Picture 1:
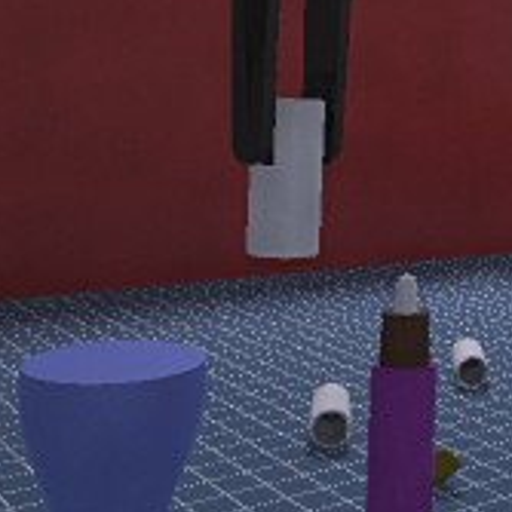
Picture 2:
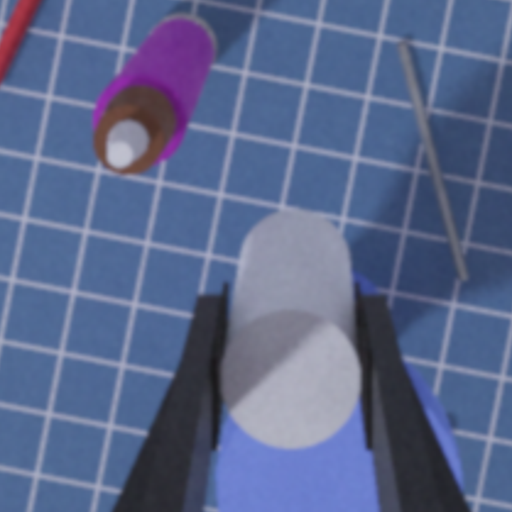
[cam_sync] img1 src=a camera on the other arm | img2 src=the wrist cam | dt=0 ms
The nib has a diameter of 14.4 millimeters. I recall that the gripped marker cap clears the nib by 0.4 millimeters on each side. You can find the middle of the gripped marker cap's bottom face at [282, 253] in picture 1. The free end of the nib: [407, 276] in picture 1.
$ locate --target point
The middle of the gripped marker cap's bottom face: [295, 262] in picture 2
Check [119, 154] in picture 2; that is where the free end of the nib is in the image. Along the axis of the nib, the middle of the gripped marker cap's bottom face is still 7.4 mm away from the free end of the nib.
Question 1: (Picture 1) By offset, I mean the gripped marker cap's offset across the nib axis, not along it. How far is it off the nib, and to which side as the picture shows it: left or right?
33.2 mm to the left
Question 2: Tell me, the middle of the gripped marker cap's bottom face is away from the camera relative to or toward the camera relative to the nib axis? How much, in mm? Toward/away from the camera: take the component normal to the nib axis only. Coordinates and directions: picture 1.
Toward, 8.9 mm
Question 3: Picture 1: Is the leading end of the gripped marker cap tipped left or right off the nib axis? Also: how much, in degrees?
0°
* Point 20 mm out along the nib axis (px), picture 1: [410, 204]
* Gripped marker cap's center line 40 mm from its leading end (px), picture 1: [289, 101]
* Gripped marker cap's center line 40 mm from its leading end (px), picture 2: [290, 376]
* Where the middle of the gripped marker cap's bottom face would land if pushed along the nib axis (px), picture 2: [294, 247]
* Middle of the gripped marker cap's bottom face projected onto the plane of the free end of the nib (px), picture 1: [281, 281]
